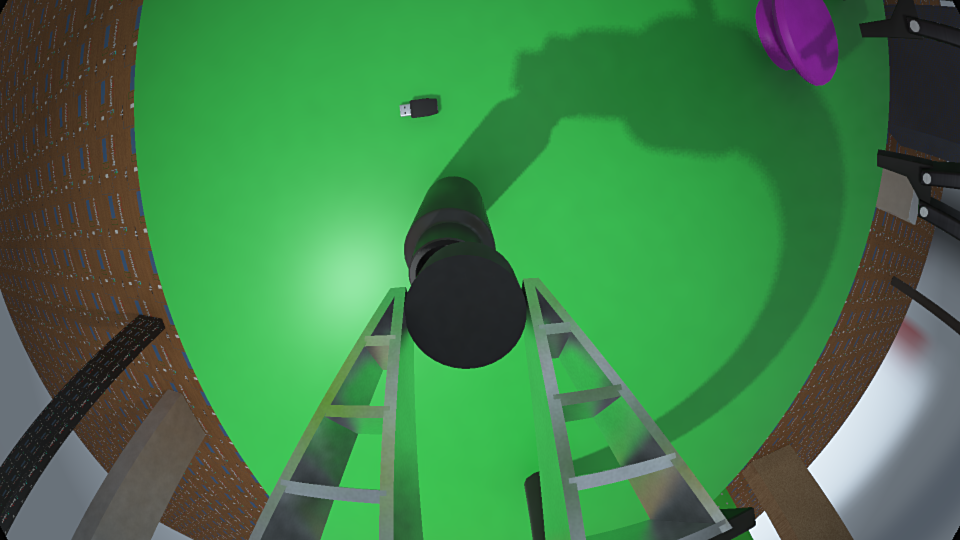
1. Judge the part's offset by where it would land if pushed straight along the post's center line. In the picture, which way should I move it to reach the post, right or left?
left
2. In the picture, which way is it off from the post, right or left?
right
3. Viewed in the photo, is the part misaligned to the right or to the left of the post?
Right
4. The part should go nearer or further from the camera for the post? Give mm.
Further, 0.9 mm.
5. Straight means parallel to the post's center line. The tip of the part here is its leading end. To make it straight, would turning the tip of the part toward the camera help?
Yes
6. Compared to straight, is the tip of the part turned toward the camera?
No
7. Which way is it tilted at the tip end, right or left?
right
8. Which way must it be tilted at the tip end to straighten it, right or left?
left
